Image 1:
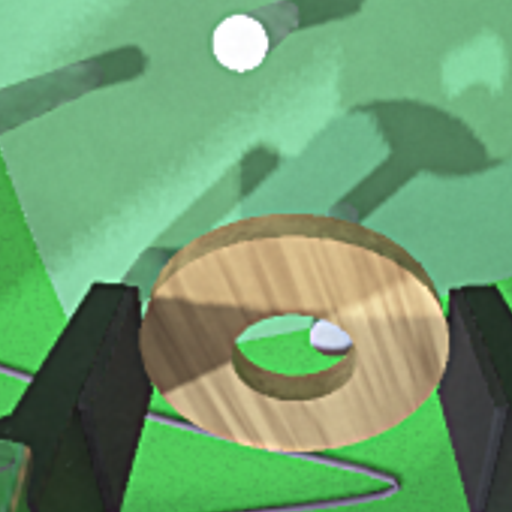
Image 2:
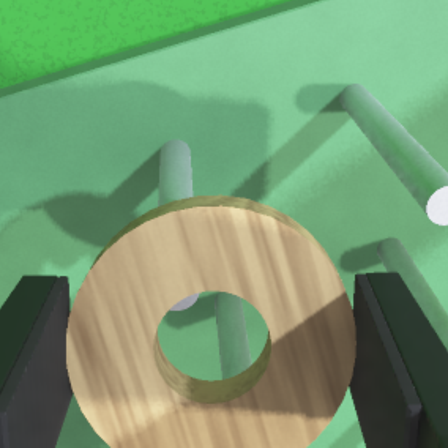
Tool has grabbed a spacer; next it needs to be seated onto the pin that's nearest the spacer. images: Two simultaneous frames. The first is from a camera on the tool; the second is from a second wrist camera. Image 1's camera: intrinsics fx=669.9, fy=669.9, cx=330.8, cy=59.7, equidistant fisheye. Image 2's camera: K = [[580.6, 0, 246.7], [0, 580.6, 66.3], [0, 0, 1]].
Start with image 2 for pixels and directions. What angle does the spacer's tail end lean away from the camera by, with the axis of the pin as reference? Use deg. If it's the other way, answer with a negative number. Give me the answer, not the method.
-12
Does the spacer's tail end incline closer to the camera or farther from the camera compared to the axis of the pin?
Closer
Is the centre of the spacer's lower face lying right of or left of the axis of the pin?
Right
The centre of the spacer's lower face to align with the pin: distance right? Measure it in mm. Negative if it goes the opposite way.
-6.5
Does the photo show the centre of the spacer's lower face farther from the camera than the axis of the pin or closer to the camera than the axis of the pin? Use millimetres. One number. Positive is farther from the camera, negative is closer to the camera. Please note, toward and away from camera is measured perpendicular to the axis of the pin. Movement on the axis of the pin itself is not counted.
4.1
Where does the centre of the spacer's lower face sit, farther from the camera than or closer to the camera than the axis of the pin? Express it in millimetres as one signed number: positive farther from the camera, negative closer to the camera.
4.1
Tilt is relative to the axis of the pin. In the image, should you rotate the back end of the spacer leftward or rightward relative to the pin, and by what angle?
Rightward, 4°
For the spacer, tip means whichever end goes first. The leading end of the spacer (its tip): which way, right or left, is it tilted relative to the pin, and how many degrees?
Right, 4°
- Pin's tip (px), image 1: (334, 337)
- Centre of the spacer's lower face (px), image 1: (294, 334)
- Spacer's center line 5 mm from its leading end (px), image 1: (294, 354)
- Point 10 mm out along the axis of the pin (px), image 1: (332, 367)
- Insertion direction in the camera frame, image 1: [0.04, -0.13, 0.99]
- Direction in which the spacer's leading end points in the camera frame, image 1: [-0.04, -0.34, 0.94]
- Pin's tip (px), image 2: (176, 291)
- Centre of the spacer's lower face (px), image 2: (213, 327)
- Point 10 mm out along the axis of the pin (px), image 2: (177, 329)
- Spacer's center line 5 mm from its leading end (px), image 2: (212, 342)
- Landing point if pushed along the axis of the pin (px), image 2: (211, 306)
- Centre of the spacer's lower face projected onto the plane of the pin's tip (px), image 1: (297, 318)
